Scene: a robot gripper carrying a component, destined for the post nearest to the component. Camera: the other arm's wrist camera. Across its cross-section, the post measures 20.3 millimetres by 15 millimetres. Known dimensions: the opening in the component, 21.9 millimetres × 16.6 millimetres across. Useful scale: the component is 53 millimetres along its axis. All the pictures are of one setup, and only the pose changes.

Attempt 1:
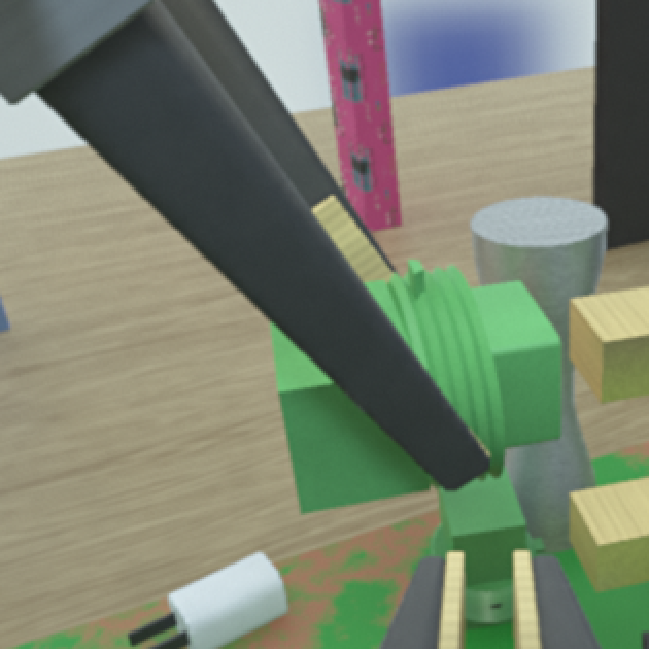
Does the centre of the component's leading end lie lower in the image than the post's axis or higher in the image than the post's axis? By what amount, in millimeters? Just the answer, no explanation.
0 mm
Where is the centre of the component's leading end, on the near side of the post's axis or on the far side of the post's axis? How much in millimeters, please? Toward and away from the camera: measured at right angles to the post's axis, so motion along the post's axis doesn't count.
0 mm
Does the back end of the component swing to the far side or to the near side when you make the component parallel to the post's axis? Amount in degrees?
0 deg
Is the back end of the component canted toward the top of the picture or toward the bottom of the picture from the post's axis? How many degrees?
0 deg
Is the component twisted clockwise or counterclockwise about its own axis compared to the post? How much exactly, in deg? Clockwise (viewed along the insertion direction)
0 deg
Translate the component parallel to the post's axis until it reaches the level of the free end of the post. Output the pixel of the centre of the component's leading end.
(585, 350)

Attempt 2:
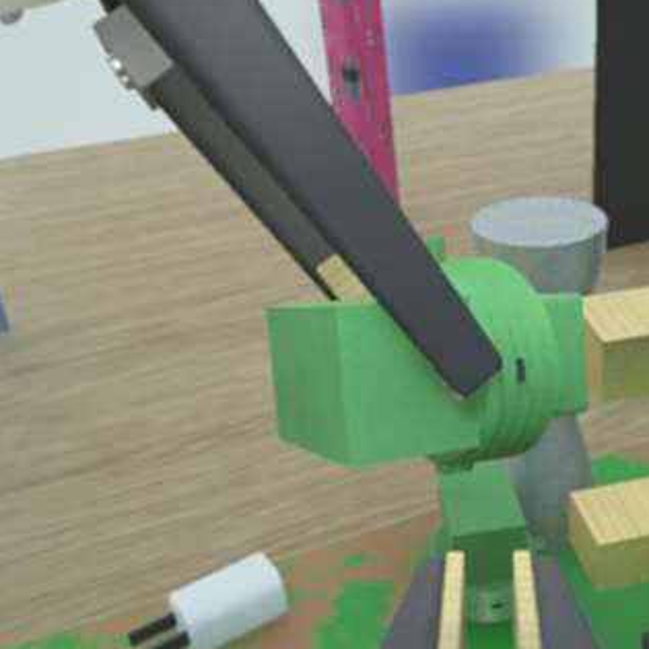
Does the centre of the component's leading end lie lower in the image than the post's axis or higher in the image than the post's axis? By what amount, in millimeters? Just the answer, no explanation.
Higher, 1 mm
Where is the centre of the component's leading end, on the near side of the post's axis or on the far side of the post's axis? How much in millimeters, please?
Far side, 2 mm
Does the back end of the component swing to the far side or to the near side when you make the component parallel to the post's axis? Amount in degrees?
Far side, 18 deg
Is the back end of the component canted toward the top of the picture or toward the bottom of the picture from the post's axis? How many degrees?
Up, 2 deg
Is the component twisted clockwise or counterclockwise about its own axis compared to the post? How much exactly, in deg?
Counterclockwise, 23 deg
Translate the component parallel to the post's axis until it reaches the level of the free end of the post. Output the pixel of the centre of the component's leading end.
(582, 345)

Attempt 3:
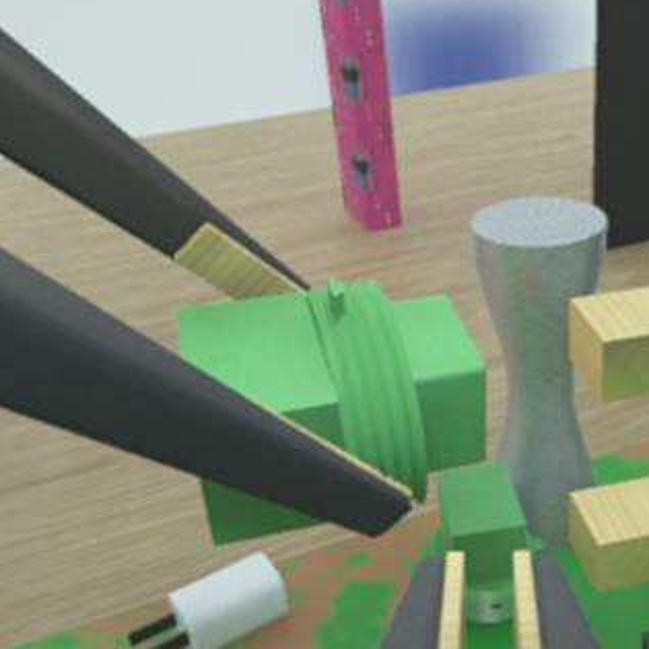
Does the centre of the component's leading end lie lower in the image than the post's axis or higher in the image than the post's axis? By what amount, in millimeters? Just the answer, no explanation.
Lower, 1 mm
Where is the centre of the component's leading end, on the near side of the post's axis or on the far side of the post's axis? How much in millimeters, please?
Near side, 2 mm
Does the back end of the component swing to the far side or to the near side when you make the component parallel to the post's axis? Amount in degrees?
Far side, 4 deg
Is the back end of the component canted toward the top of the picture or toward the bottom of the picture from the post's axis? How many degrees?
0 deg
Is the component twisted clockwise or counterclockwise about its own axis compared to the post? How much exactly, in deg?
Clockwise, 4 deg
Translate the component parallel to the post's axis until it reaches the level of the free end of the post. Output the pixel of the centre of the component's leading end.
(589, 355)

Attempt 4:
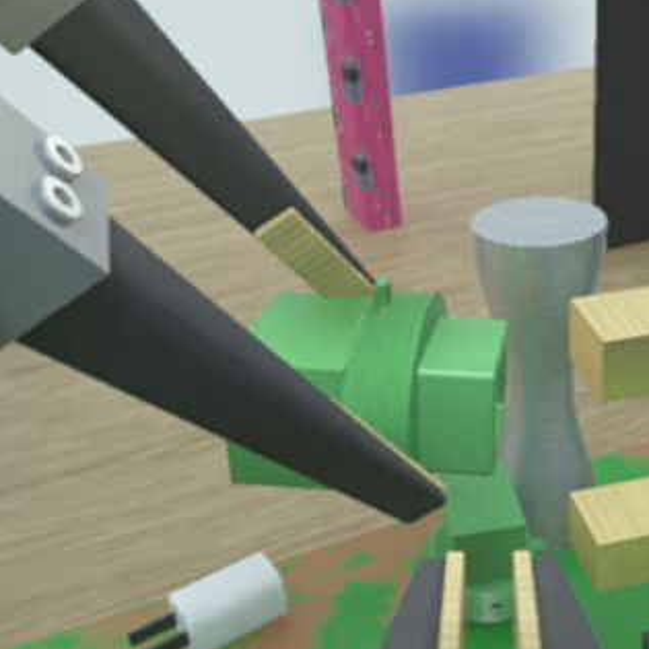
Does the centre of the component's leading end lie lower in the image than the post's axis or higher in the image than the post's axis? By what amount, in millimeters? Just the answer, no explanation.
Lower, 7 mm
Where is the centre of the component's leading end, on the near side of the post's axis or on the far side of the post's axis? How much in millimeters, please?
Far side, 4 mm
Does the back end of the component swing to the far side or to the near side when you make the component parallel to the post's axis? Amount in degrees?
Near side, 17 deg
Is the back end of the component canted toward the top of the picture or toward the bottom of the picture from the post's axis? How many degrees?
Up, 13 deg
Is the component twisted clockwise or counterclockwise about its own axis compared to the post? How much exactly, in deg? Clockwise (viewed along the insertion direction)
Counterclockwise, 5 deg
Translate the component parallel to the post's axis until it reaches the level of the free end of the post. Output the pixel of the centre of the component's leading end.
(584, 381)

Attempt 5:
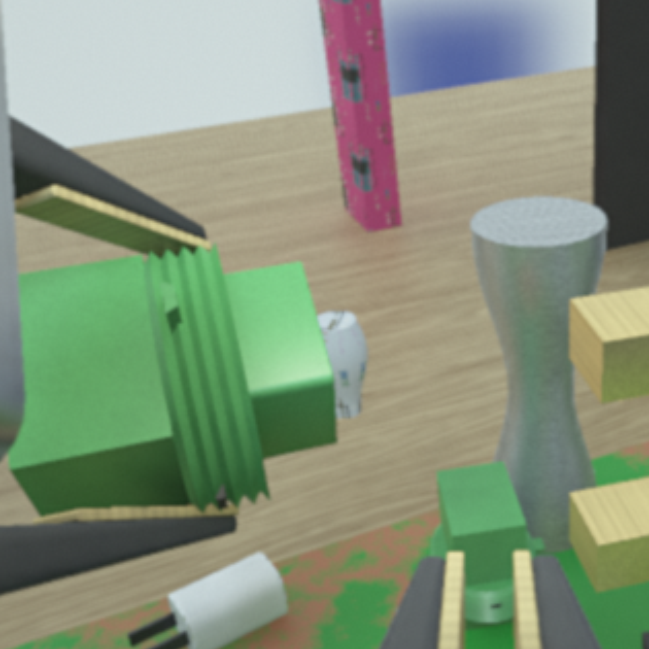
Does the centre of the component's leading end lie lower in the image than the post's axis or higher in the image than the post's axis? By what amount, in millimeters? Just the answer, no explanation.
Higher, 8 mm
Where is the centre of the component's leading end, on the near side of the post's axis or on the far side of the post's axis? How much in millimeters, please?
Near side, 4 mm
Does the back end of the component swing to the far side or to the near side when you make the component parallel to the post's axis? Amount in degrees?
Far side, 4 deg
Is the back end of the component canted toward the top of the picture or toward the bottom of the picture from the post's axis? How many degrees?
Down, 2 deg
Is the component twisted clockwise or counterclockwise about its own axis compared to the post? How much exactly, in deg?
Clockwise, 27 deg
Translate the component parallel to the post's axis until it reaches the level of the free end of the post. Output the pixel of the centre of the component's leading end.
(585, 312)

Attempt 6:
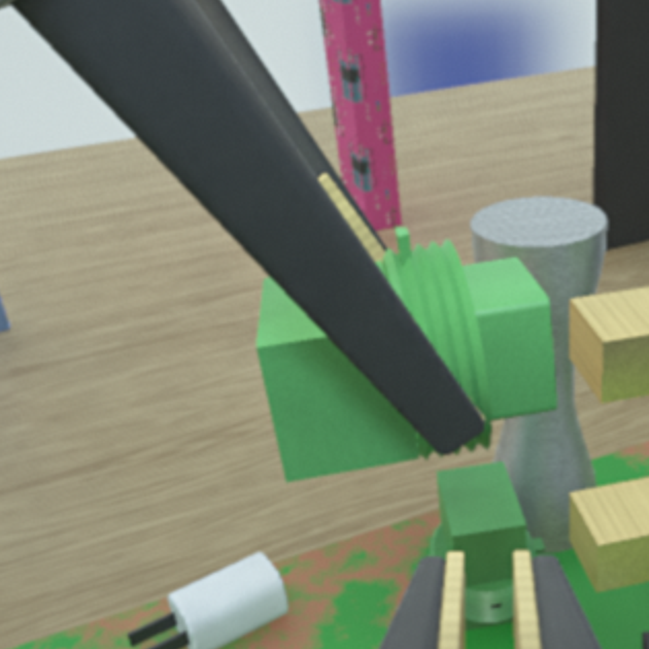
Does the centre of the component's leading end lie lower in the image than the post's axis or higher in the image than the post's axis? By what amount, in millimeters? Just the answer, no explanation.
Higher, 6 mm
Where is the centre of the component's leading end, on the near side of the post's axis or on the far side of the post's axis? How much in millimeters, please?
Near side, 4 mm
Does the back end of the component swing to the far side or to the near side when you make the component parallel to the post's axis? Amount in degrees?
Near side, 4 deg
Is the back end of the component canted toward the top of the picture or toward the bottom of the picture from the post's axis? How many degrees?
0 deg
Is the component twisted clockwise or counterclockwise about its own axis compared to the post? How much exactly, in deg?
Counterclockwise, 7 deg
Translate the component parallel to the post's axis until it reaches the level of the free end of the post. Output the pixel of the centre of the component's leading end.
(587, 322)

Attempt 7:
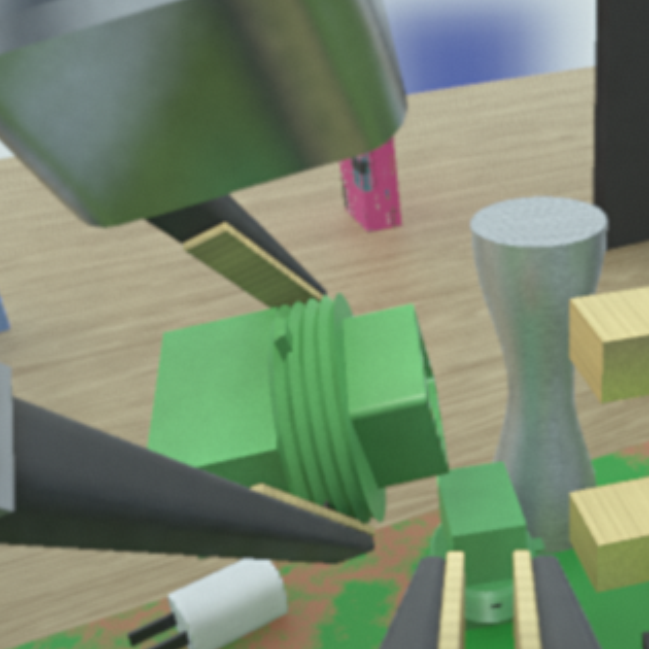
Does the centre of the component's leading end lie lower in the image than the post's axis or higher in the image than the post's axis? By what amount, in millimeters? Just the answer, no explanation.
Lower, 2 mm
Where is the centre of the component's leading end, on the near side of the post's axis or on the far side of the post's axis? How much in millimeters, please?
Far side, 2 mm
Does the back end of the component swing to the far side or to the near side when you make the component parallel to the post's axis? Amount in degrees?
Near side, 11 deg
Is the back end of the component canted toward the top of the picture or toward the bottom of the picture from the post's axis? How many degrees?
Down, 3 deg
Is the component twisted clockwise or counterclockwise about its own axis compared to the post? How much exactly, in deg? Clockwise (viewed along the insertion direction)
Clockwise, 14 deg
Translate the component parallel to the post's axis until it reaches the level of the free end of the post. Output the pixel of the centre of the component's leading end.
(584, 362)

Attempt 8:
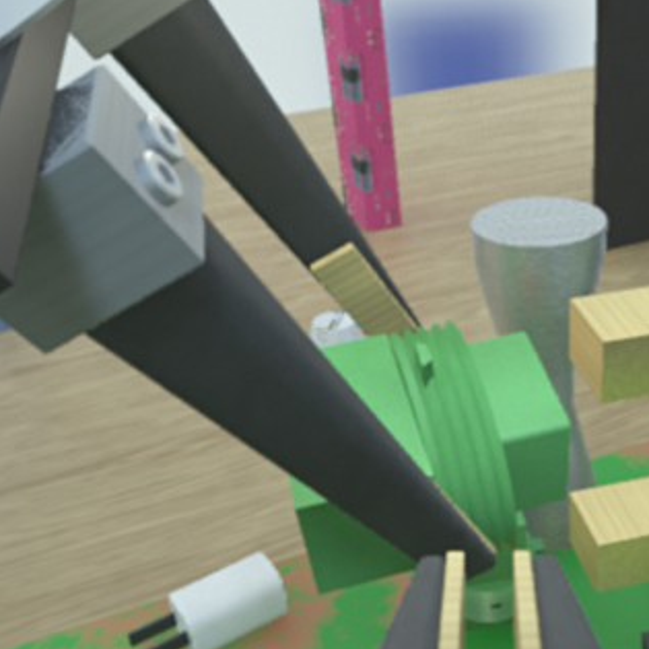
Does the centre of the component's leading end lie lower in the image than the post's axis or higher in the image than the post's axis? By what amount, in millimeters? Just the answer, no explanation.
Lower, 12 mm
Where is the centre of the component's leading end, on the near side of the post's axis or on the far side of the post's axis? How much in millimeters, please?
Far side, 1 mm
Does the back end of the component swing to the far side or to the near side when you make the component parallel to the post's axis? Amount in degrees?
0 deg
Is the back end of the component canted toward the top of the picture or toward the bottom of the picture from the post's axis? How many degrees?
Down, 3 deg
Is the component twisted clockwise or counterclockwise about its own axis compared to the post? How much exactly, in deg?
Clockwise, 13 deg
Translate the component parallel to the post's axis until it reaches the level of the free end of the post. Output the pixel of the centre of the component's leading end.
(594, 405)
